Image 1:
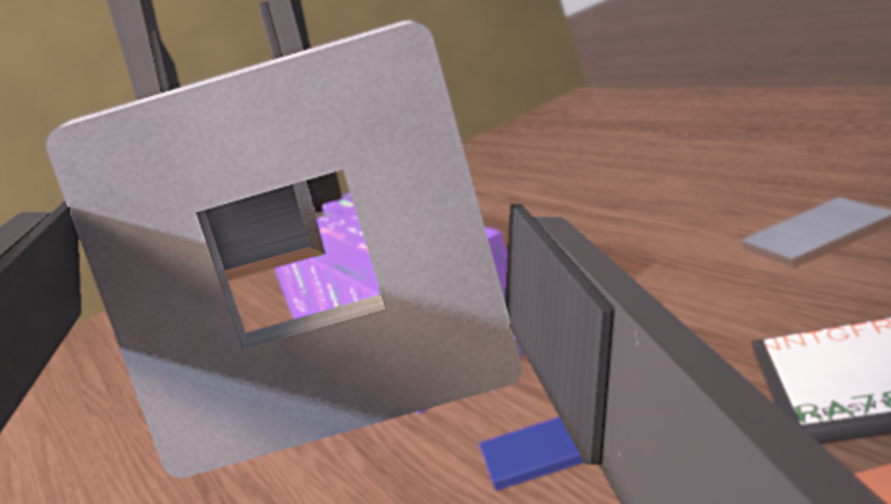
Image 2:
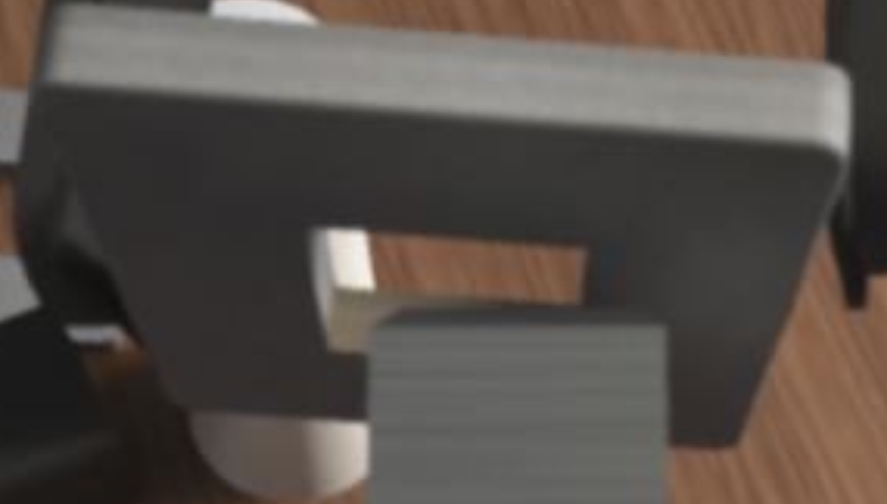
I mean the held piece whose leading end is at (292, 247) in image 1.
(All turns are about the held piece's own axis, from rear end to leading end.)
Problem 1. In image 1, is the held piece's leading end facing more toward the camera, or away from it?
away
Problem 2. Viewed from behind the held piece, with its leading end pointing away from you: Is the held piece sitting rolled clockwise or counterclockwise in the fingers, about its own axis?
counterclockwise
